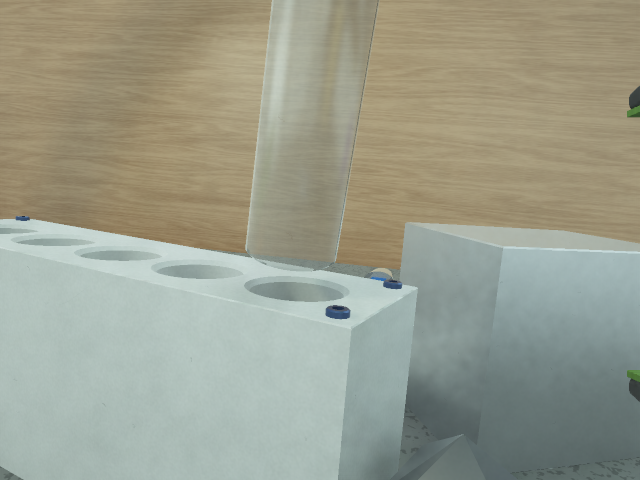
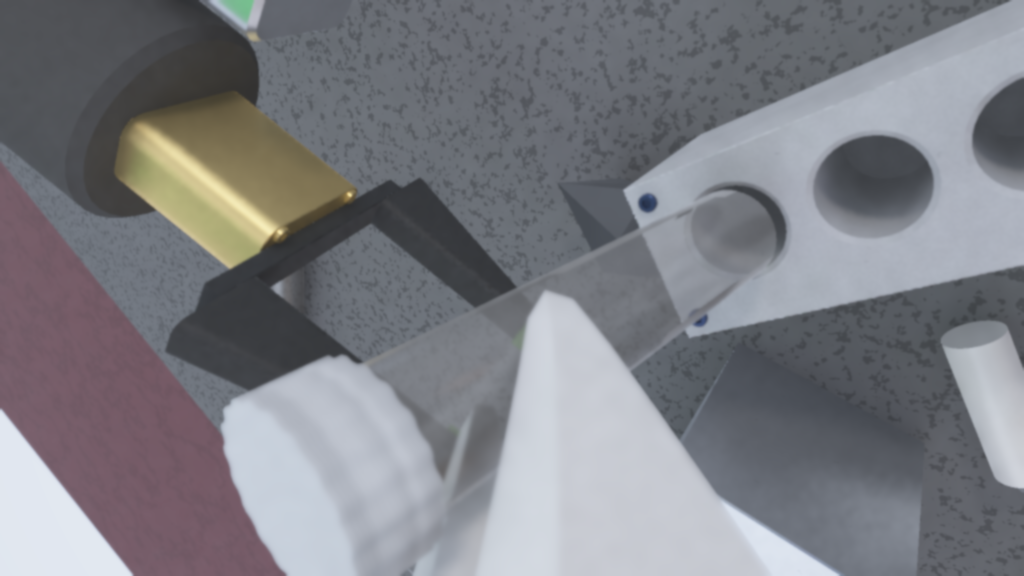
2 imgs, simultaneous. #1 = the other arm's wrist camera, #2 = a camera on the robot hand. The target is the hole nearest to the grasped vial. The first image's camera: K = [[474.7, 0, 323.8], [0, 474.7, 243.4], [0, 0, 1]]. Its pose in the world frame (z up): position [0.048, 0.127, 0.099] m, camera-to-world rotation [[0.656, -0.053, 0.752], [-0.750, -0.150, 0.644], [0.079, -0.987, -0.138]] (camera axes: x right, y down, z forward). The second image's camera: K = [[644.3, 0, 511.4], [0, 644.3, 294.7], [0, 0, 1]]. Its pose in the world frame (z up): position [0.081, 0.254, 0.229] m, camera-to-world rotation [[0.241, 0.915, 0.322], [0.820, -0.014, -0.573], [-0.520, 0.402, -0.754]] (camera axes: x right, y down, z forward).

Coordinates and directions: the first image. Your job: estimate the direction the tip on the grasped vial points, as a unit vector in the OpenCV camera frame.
[-0.15, 0.94, 0.30]
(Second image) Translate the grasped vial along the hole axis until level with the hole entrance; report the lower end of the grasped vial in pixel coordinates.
(739, 224)
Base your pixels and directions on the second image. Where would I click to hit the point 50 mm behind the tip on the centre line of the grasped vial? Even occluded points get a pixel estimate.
(615, 305)
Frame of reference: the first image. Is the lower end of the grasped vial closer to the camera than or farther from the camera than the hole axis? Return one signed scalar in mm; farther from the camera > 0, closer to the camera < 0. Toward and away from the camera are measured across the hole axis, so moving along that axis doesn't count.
-0.6
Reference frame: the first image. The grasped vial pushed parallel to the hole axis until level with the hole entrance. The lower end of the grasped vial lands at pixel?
(288, 287)
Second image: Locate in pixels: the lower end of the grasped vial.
(731, 235)
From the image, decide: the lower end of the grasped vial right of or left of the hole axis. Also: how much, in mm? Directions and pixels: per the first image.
left, 2.2 mm
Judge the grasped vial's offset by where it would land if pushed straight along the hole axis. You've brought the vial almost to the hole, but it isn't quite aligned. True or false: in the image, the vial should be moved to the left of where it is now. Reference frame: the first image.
False
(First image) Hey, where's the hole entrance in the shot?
(297, 287)
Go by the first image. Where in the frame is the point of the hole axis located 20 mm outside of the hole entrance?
(303, 208)
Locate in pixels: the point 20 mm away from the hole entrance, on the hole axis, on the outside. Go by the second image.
(713, 261)
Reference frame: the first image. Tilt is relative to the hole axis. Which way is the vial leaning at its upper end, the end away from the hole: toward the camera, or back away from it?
Toward the camera
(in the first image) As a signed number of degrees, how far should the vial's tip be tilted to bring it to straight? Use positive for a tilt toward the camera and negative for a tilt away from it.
+10°
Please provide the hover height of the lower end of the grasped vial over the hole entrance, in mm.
8.0 mm
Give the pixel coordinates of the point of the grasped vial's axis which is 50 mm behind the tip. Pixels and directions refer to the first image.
(320, 38)
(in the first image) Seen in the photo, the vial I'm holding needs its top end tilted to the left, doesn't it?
Yes
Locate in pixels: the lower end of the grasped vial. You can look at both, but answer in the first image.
(290, 255)
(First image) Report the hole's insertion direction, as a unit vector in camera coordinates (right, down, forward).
[-0.08, 0.99, 0.14]
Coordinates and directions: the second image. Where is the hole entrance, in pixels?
(735, 232)
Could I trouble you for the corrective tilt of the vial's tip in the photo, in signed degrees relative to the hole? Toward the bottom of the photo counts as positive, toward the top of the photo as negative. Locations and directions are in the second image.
-2°
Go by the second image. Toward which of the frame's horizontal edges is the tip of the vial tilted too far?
Toward the bottom edge
